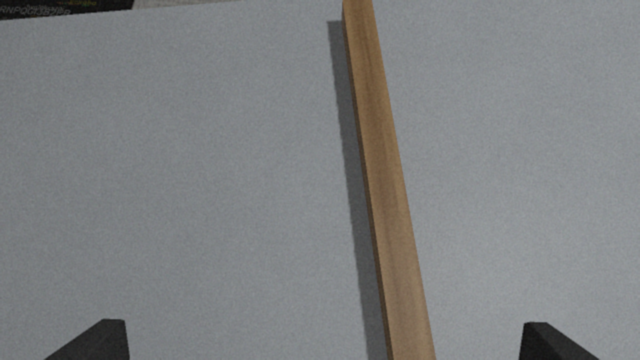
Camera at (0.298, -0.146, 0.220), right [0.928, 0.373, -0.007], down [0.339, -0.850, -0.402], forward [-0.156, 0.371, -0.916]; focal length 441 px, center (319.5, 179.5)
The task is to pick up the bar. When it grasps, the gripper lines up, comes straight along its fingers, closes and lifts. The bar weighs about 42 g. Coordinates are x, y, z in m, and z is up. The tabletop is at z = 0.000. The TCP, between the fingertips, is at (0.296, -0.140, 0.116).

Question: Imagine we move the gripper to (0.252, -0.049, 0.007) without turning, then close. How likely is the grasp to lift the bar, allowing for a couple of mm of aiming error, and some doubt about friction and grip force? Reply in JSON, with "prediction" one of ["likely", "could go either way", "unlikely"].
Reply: {"prediction": "unlikely"}
